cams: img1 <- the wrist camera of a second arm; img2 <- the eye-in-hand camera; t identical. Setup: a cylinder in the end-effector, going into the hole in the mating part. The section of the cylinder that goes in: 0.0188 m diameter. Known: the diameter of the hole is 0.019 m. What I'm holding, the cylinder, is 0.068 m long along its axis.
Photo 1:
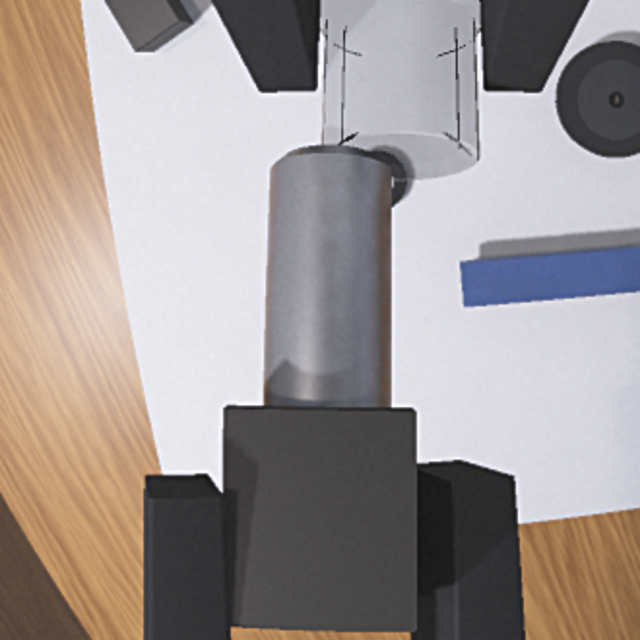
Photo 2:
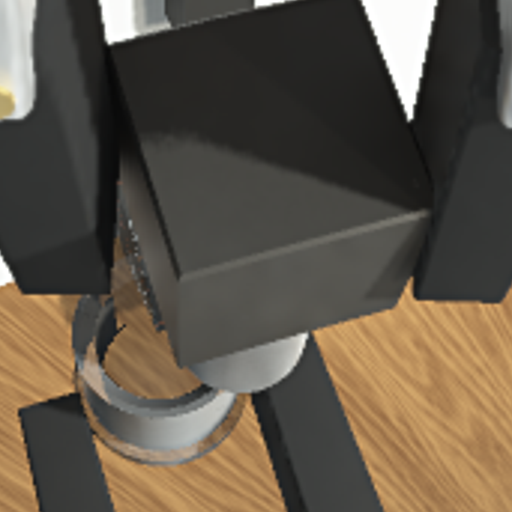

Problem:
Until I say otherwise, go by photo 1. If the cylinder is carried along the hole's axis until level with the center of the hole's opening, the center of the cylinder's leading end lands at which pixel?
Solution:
(331, 150)

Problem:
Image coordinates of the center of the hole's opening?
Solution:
(400, 158)

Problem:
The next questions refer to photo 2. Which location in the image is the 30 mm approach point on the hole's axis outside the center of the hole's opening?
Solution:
(156, 260)

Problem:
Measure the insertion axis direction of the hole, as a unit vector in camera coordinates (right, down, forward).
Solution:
[-0.07, 0.18, 0.98]

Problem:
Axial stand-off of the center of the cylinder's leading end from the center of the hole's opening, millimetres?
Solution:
1.5 mm

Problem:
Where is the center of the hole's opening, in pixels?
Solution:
(159, 332)

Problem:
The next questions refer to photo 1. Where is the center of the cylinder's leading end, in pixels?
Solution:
(331, 160)

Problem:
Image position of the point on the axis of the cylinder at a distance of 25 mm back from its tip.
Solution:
(328, 321)

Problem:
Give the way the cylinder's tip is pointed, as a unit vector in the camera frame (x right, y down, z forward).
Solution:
[0.00, -0.97, 0.26]

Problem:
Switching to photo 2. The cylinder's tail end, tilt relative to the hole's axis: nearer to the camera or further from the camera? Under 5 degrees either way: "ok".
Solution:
ok

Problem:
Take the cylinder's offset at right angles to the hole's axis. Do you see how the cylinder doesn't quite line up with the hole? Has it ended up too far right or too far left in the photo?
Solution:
It's ended up too far right.

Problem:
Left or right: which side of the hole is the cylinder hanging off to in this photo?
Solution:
right

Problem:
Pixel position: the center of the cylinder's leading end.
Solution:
(238, 332)

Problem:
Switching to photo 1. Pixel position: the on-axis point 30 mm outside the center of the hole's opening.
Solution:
(400, 347)

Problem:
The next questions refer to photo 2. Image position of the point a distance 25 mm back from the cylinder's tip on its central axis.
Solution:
(247, 274)

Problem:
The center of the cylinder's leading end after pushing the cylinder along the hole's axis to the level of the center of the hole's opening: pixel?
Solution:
(238, 336)
